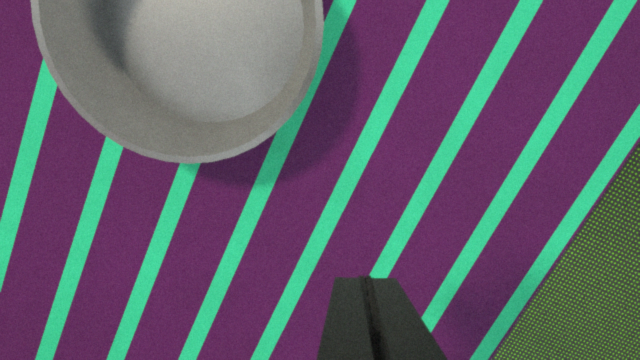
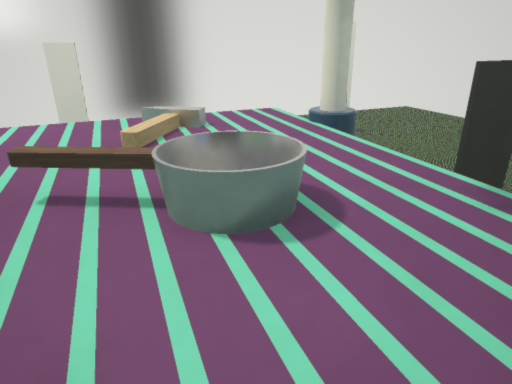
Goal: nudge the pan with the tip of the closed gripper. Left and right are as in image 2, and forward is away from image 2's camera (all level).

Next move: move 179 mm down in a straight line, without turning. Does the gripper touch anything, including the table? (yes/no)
yes
